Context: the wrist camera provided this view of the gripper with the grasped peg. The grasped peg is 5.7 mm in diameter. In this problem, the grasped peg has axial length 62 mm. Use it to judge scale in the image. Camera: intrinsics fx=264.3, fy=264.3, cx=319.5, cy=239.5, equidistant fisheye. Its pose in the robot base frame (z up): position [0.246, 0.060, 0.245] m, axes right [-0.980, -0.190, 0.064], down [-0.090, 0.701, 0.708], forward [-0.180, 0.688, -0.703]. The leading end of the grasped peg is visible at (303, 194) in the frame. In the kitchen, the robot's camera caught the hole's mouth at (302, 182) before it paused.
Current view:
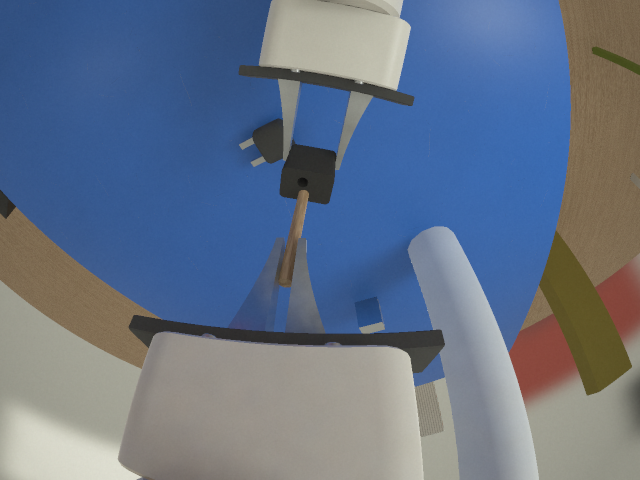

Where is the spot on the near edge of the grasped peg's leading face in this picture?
(304, 189)
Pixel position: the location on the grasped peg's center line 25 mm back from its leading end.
(297, 222)
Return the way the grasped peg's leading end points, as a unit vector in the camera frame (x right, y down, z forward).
[0.07, -0.67, 0.74]
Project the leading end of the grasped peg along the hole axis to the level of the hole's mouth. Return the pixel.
(303, 194)
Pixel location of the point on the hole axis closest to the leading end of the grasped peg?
(302, 182)
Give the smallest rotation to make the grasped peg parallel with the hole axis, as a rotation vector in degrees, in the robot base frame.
[0, 0, 0]
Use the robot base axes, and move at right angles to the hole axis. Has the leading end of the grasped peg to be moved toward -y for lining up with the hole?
yes
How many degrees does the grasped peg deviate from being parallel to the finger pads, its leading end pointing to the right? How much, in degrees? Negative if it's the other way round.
2.3
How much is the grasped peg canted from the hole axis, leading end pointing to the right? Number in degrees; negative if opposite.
-0.3
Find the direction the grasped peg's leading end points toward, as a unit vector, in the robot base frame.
[-0.14, 0.02, -0.99]
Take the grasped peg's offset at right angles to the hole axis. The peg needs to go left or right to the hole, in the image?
Left
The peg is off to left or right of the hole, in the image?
Right
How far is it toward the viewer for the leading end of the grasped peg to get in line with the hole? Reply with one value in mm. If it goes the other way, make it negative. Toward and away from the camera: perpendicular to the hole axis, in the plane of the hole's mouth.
7.1
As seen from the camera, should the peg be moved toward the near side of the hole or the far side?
near
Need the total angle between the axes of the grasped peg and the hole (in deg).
0.3
